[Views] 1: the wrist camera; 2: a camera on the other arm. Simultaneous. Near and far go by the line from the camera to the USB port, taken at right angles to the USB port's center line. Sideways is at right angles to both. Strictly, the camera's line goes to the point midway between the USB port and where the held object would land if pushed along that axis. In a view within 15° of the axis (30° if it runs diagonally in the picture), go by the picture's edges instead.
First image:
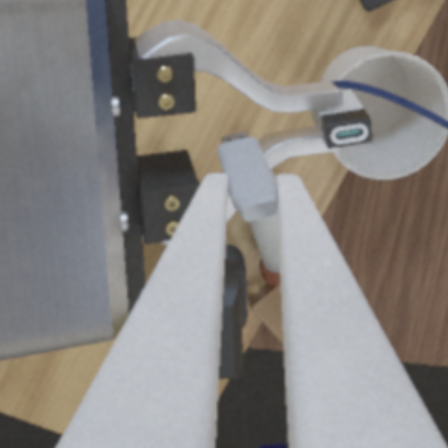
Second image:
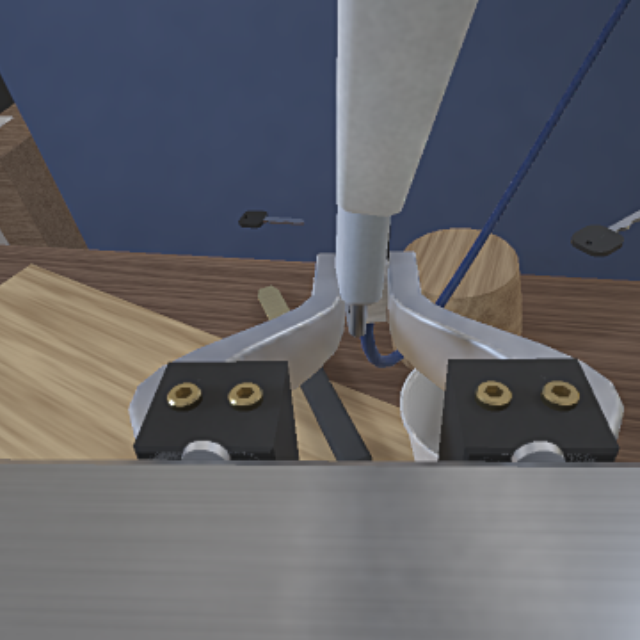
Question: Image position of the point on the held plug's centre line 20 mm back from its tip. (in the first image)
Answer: (246, 172)
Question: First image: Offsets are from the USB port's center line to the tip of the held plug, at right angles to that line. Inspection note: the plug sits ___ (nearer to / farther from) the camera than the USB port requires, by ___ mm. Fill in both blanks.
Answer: Nearer to, 13.7 mm
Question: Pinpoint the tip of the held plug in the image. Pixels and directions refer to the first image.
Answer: (234, 137)
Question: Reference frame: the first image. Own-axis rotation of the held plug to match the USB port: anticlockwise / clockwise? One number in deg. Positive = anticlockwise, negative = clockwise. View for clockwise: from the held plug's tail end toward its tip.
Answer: -2
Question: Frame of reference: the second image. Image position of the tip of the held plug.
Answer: (354, 321)
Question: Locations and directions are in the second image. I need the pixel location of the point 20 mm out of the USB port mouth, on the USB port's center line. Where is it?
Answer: (365, 102)
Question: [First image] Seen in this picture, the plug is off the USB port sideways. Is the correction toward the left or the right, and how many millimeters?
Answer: Toward the right, 31.7 mm
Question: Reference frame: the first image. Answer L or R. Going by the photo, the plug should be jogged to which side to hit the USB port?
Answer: R
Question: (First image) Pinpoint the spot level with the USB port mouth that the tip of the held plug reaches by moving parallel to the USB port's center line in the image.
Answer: (234, 136)
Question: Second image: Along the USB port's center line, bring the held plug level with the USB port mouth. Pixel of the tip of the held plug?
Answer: (354, 323)
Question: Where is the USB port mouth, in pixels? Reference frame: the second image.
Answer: (365, 205)
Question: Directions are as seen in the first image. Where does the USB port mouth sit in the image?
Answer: (349, 134)
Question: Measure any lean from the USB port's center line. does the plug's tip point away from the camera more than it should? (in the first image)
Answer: no
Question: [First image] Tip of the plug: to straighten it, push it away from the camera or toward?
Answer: Away
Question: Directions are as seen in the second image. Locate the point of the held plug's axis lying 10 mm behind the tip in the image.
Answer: (358, 265)
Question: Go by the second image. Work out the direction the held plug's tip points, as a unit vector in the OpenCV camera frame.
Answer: [-0.02, 0.75, 0.66]
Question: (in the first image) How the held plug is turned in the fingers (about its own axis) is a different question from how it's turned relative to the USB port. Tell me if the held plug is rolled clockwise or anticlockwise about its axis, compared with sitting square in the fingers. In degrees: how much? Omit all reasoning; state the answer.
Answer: 9° anticlockwise
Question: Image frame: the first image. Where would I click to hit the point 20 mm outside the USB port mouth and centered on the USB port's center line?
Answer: (367, 164)
